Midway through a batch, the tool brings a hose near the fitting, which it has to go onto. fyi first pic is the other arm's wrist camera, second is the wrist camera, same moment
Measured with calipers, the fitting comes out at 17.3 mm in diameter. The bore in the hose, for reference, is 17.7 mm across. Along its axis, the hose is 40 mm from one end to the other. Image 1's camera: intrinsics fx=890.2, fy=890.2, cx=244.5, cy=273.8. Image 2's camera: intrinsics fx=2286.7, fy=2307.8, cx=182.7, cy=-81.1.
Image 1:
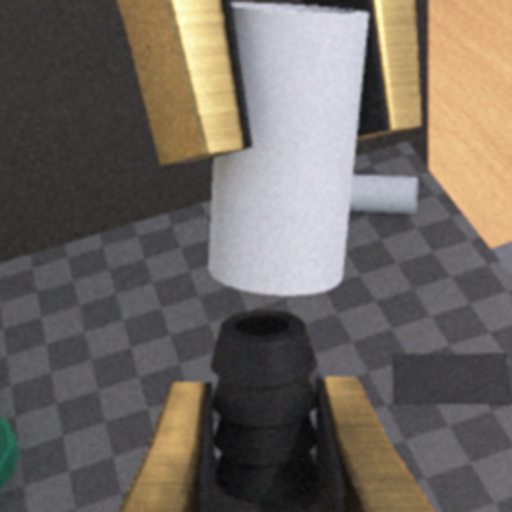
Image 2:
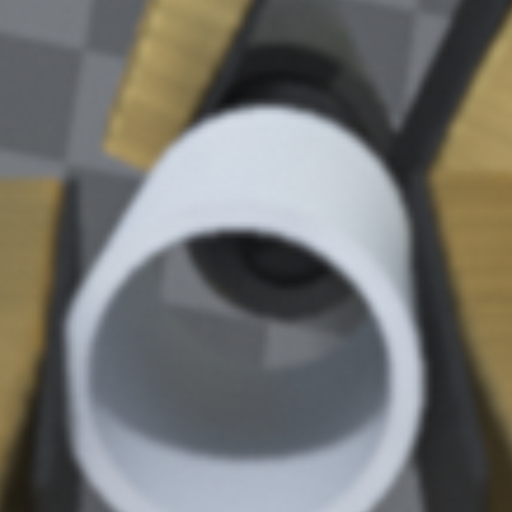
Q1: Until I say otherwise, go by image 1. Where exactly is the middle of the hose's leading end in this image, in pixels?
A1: (275, 273)
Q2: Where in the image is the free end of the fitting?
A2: (262, 325)
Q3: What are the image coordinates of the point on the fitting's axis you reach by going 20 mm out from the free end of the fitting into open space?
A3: (259, 203)
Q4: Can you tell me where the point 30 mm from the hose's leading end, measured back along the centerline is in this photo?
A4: (289, 77)
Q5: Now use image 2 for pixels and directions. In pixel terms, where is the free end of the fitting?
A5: (289, 234)
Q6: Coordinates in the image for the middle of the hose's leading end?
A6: (269, 248)
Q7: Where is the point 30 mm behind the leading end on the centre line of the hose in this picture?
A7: (247, 341)
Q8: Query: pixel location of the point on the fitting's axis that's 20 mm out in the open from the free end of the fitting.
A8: (301, 300)
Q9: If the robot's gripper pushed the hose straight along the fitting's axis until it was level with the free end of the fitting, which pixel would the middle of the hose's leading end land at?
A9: (265, 222)
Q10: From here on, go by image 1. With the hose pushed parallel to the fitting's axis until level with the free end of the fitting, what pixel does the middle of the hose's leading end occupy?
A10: (276, 325)
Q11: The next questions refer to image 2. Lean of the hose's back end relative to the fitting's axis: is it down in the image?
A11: no
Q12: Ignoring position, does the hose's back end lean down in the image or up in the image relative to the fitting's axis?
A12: up
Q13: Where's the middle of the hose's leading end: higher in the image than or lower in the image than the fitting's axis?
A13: higher
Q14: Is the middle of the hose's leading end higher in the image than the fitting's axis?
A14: yes
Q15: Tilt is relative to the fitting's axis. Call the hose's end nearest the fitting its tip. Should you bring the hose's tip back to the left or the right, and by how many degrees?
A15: The left, 4°
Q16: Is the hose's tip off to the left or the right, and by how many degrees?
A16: The right, 4°
